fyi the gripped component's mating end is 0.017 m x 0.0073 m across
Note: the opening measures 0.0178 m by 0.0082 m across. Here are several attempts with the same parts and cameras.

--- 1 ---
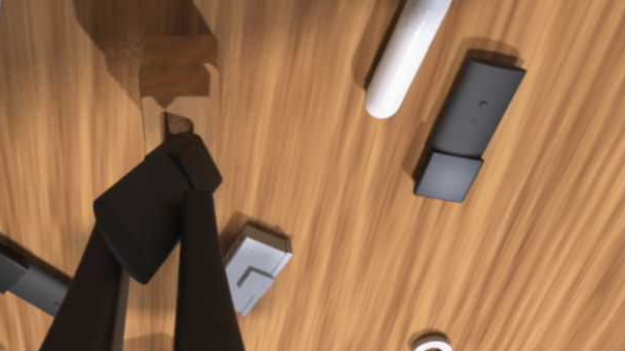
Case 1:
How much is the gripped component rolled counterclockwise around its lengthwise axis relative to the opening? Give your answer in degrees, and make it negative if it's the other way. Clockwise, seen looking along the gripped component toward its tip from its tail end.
30

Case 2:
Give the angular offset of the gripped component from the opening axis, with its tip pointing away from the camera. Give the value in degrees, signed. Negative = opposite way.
11

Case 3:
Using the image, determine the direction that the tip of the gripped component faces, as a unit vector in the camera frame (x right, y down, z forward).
[0.27, -0.40, 0.87]

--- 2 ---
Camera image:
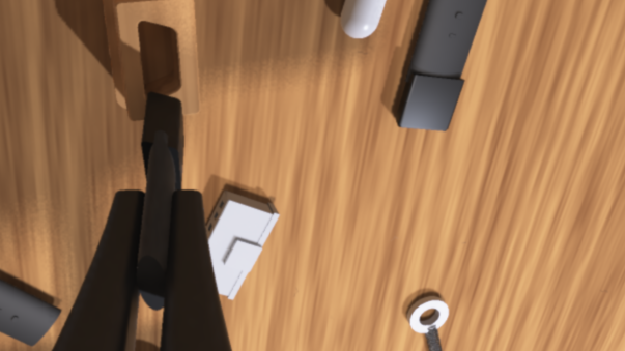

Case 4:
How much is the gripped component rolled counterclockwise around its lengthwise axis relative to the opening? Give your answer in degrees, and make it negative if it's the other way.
0

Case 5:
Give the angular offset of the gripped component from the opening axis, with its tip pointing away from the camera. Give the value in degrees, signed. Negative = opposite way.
-16

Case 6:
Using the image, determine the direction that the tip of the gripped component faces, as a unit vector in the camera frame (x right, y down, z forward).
[0.01, -0.77, 0.64]

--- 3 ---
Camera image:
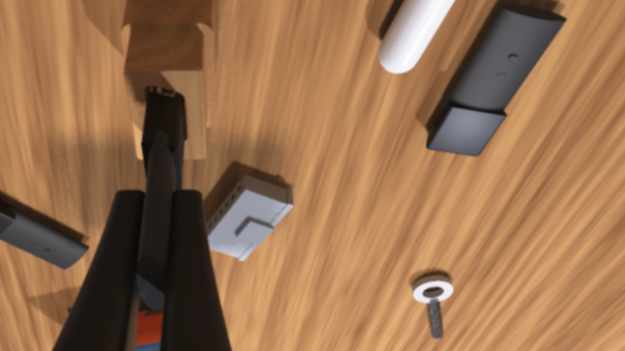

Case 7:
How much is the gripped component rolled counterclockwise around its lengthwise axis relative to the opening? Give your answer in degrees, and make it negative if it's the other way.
0

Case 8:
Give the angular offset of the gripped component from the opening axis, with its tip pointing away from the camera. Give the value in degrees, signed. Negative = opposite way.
0

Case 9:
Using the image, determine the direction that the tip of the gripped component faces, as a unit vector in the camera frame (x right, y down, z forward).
[0.01, -0.77, 0.64]

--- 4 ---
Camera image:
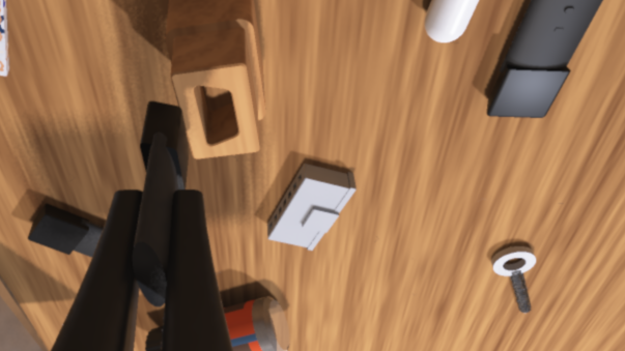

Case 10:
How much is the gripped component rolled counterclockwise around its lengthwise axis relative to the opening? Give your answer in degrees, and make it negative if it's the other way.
-3

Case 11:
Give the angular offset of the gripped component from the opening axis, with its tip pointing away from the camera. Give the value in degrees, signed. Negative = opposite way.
7

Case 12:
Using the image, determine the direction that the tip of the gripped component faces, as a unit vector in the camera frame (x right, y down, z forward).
[0.02, -0.69, 0.72]

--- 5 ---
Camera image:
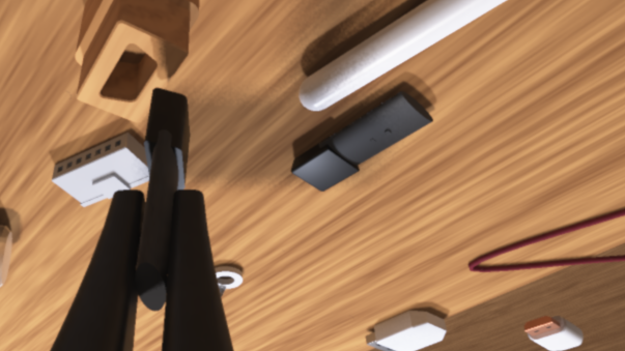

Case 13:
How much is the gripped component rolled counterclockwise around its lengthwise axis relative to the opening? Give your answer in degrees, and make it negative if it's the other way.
31

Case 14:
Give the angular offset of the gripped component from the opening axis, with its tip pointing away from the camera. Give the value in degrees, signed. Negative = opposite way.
2

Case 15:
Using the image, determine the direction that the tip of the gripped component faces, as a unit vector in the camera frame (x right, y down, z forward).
[0.04, -0.81, 0.58]

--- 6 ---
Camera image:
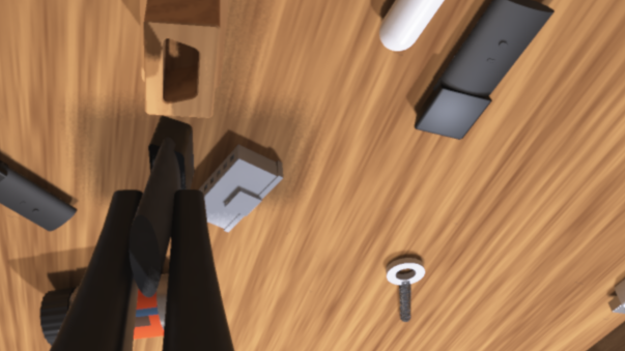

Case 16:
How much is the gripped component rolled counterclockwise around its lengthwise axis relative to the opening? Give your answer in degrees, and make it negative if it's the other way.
6

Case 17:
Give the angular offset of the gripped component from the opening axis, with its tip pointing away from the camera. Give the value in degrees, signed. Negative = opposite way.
18

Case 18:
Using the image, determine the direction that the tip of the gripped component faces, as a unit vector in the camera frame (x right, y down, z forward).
[0.07, -0.53, 0.84]

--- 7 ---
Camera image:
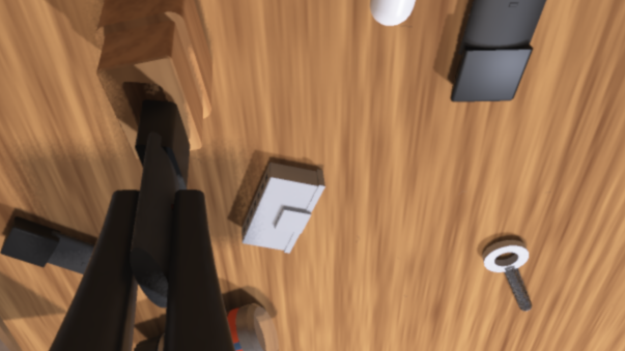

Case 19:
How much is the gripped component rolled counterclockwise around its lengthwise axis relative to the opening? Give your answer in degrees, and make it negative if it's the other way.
-1

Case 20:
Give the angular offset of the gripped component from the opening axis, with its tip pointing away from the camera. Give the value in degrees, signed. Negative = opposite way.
3

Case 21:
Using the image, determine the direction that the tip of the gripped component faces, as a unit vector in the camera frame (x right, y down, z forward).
[0.01, -0.72, 0.69]

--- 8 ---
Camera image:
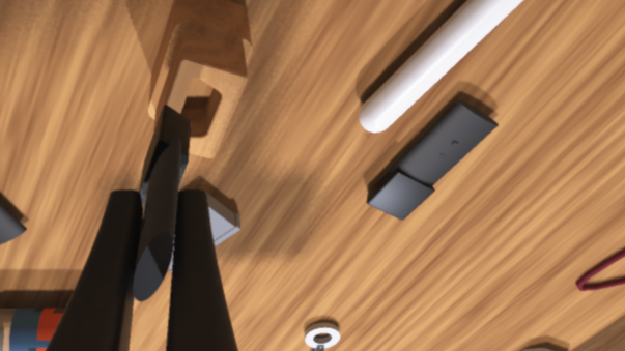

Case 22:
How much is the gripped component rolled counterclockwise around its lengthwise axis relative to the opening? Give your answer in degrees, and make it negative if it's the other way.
-1

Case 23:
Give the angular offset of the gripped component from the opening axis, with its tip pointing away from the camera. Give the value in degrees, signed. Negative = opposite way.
6

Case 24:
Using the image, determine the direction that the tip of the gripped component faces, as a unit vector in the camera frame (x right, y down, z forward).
[0.00, -0.62, 0.78]
